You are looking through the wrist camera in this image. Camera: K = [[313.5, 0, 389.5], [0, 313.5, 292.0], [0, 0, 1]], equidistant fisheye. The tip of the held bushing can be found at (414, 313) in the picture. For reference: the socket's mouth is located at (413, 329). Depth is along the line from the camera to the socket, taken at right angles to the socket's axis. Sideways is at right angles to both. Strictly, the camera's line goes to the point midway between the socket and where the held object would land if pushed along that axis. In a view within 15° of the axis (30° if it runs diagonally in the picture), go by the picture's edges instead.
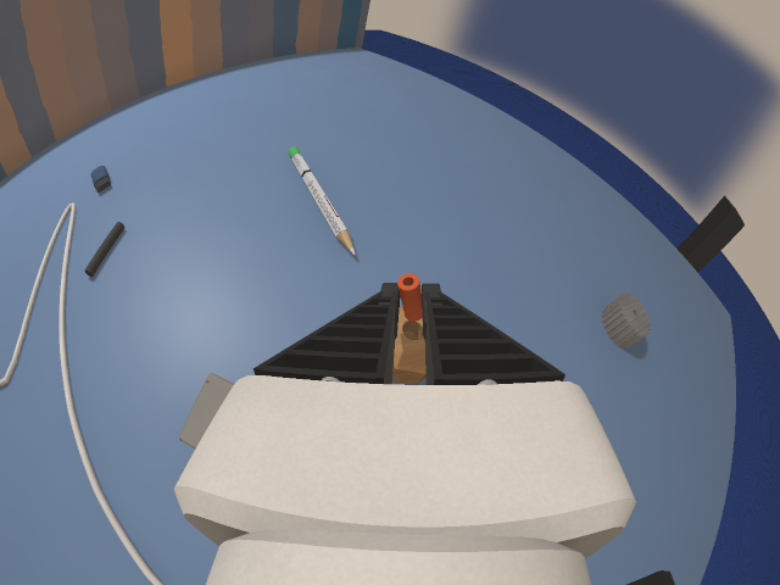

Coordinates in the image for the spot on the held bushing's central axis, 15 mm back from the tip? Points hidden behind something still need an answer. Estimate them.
(410, 294)

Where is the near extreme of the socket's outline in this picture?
(409, 337)

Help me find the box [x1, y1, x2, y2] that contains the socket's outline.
[403, 320, 423, 339]

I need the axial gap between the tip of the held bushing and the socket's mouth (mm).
11.4

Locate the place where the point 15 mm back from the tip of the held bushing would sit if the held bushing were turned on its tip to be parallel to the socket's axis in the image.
(422, 296)

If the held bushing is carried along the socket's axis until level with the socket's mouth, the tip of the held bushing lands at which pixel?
(408, 324)

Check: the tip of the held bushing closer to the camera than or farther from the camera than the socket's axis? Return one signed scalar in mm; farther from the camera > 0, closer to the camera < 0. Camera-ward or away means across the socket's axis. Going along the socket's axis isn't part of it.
1.6

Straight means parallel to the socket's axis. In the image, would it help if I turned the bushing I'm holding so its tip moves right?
No

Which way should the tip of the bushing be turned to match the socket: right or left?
Left
